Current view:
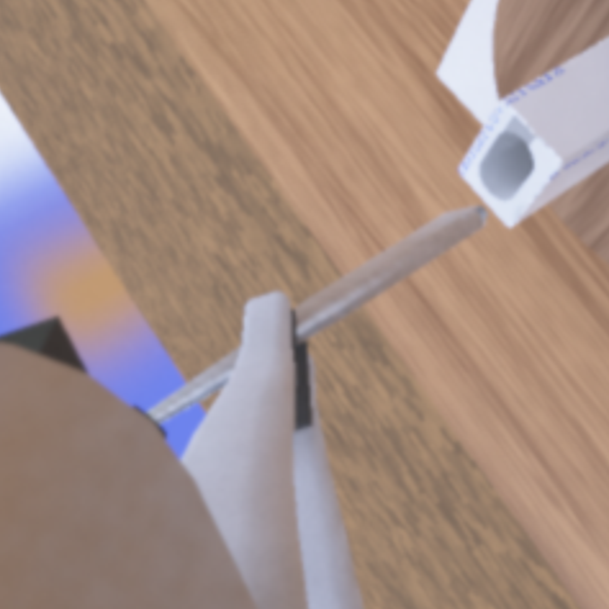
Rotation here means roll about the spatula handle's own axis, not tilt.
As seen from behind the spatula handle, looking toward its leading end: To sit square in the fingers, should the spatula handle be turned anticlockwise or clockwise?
clockwise
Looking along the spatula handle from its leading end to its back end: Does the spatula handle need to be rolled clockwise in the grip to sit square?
no
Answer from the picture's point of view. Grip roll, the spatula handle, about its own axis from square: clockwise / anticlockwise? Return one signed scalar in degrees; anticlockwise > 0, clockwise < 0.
16
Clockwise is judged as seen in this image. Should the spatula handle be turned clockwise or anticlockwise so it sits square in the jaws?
clockwise
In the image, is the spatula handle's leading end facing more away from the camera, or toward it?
away
